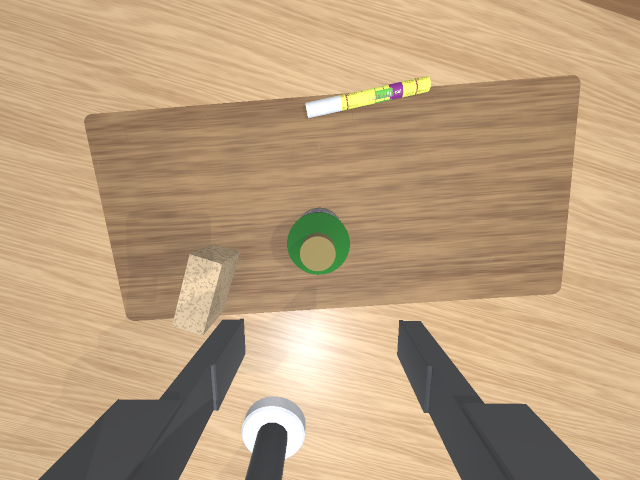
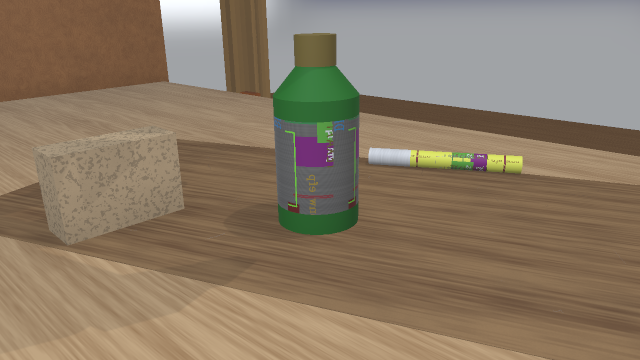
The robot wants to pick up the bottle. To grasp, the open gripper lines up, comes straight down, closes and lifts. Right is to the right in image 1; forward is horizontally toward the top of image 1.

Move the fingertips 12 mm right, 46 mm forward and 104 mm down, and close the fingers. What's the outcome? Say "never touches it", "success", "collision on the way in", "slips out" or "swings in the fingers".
slips out

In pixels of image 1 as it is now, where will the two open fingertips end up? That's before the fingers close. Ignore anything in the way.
[290, 225] and [379, 225]

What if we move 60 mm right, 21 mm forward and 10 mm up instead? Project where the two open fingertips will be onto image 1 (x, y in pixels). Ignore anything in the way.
[364, 305] and [535, 307]

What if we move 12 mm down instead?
[251, 324] and [391, 325]

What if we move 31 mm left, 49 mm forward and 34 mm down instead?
[207, 232] and [335, 233]

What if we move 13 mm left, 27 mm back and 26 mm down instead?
[239, 353] and [363, 354]

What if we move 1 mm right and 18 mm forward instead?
[244, 302] and [400, 304]

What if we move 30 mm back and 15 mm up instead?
[239, 409] and [403, 411]

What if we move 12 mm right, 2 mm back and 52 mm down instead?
[282, 299] and [393, 300]

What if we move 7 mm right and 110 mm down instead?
[287, 272] and [371, 273]
